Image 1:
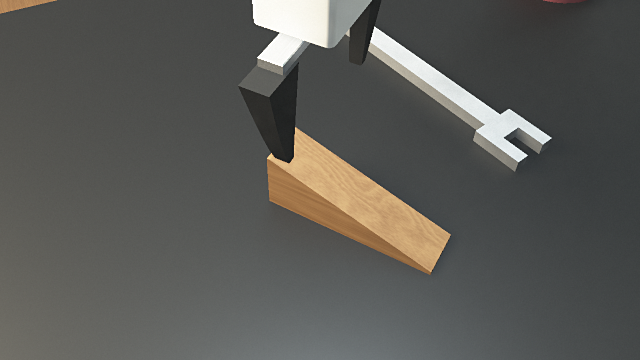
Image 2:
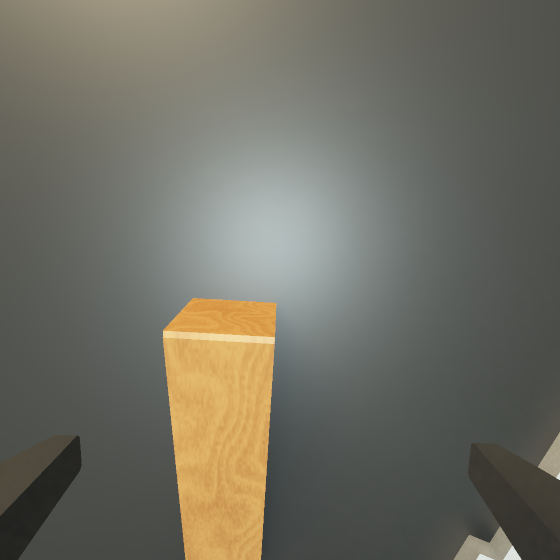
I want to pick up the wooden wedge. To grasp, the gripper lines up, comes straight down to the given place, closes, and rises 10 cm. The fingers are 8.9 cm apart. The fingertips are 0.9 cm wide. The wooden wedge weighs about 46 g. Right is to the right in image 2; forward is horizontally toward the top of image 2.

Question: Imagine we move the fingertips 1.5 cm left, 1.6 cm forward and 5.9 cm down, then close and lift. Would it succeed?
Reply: Yes.
